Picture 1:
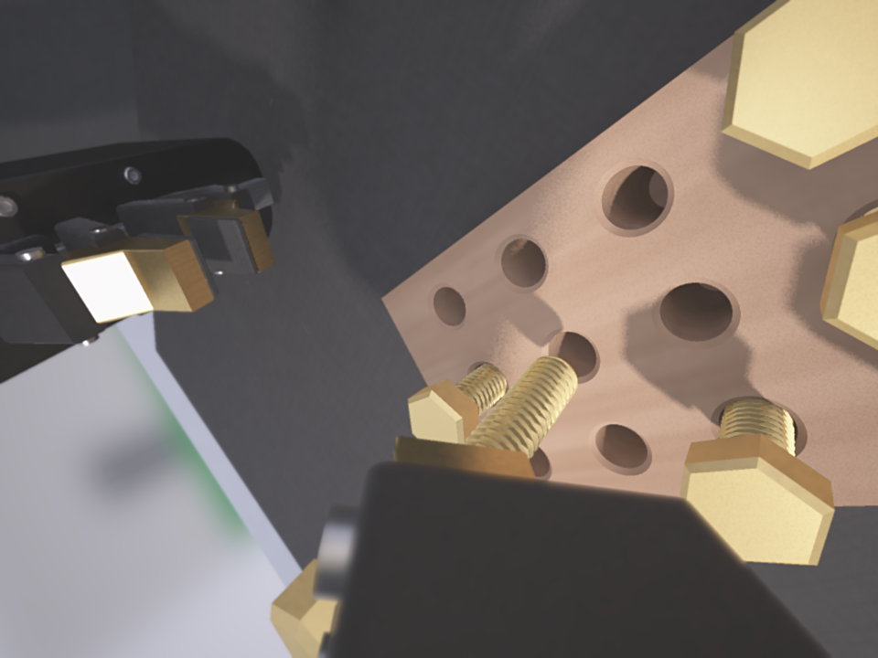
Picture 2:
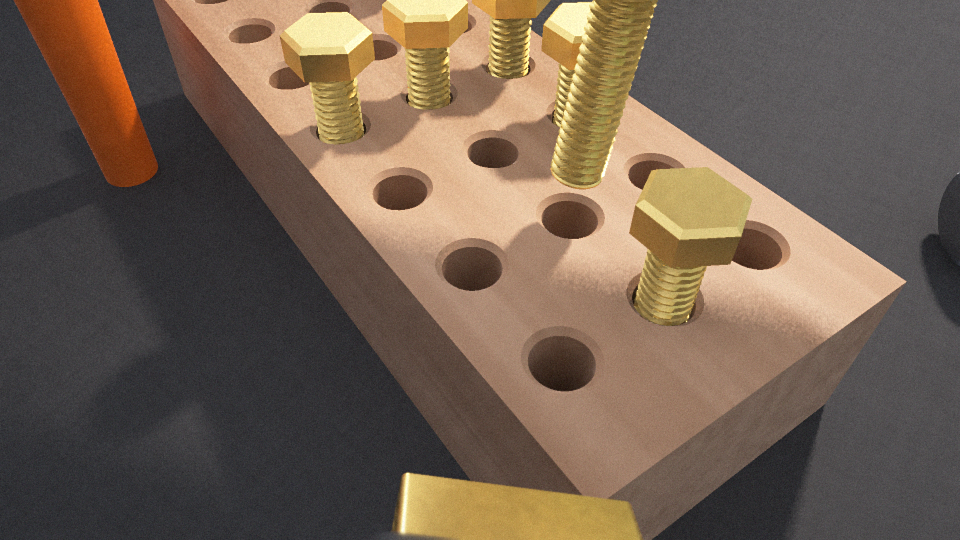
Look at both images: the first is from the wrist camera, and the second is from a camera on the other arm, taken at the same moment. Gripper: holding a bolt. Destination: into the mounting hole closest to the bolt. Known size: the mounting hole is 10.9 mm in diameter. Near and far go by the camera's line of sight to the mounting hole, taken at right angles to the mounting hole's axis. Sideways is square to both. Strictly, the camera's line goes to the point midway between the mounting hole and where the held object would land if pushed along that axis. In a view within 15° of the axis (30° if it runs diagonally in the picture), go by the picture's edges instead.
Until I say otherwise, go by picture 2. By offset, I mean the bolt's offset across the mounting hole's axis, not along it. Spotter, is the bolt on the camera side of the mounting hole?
No

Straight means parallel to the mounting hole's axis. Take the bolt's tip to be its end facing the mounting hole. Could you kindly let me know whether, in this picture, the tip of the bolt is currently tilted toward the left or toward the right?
The tip is tilted toward the left.

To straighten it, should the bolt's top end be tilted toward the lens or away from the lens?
Toward the lens, 3.0 degrees.

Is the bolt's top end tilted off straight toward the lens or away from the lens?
Away from the lens, 3.0 degrees.

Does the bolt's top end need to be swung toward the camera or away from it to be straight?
The top end needs to be swung toward the camera.
